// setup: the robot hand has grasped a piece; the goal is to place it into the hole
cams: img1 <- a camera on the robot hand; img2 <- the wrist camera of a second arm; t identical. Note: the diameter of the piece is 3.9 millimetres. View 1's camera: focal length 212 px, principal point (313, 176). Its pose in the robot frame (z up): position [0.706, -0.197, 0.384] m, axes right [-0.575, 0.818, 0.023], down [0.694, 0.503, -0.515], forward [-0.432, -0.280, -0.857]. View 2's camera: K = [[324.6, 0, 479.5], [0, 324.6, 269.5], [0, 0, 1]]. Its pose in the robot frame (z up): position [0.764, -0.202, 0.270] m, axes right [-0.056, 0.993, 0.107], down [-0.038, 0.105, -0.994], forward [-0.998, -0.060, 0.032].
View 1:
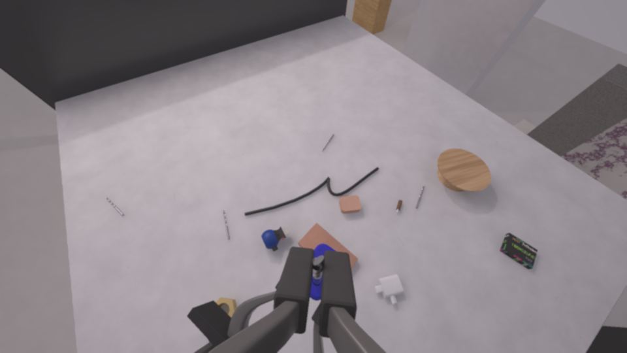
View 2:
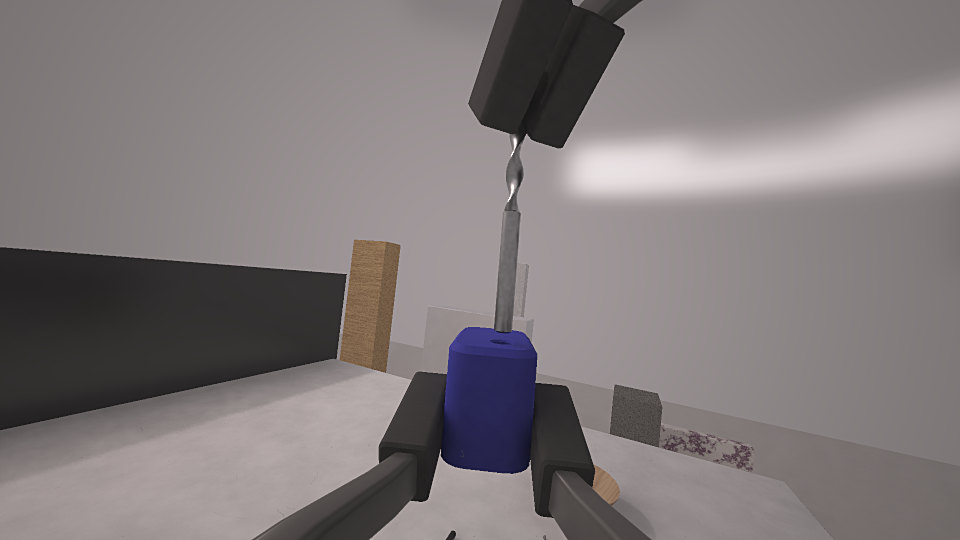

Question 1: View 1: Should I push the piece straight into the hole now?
Yes. It's lined up and straight, so push it straight in.
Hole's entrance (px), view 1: (316, 280)
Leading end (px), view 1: (316, 280)
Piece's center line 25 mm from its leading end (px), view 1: (317, 274)
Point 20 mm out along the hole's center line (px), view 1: (317, 276)
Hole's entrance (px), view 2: (502, 342)
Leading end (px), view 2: (502, 332)
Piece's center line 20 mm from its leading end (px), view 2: (509, 237)
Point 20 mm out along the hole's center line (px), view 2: (509, 247)
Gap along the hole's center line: 2 mm
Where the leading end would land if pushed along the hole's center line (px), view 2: (502, 342)
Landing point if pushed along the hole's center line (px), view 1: (316, 281)
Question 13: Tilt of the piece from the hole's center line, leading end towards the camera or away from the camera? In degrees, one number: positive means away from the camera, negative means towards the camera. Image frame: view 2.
0
